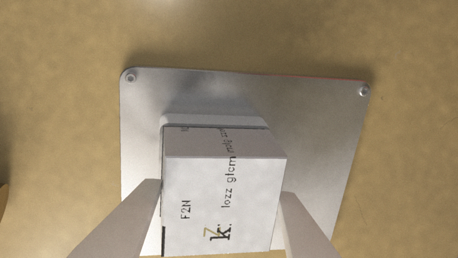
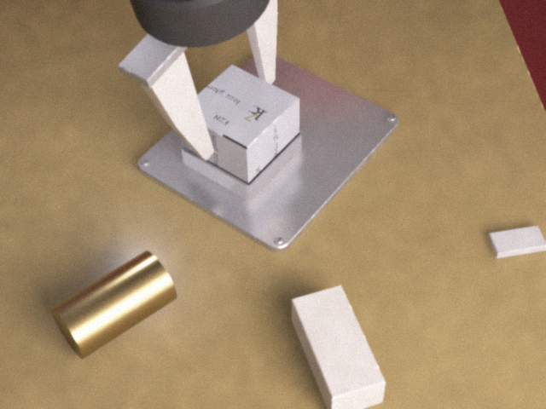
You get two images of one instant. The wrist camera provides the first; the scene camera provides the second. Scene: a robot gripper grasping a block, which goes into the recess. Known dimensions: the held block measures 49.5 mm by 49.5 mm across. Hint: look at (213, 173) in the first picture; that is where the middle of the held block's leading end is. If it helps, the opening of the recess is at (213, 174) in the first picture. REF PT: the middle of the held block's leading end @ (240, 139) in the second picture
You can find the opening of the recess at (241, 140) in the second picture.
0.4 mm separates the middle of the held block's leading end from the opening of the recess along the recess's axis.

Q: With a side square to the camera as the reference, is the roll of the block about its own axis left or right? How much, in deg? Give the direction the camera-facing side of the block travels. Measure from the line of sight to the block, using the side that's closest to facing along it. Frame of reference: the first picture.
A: 18° right
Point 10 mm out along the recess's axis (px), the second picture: (240, 128)
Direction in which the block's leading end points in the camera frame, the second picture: [0.01, 0.64, 0.77]
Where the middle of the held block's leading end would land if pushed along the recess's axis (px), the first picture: (213, 173)
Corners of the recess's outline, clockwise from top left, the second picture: (181, 147), (234, 98), (301, 133), (249, 185)
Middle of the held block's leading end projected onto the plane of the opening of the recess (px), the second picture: (240, 140)
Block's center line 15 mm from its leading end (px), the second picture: (239, 121)
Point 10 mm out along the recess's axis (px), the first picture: (215, 185)
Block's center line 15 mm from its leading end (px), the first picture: (217, 190)
